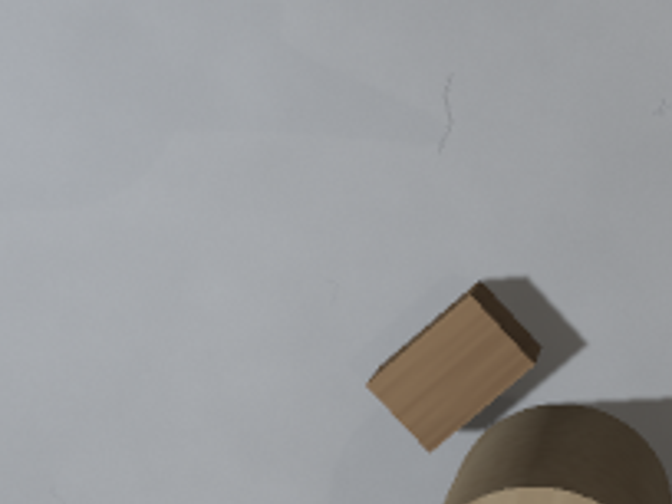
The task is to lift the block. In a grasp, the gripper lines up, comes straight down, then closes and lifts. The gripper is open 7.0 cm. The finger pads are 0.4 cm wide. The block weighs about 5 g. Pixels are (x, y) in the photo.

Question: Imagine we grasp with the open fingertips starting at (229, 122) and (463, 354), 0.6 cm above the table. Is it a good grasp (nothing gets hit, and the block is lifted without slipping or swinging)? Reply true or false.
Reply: false
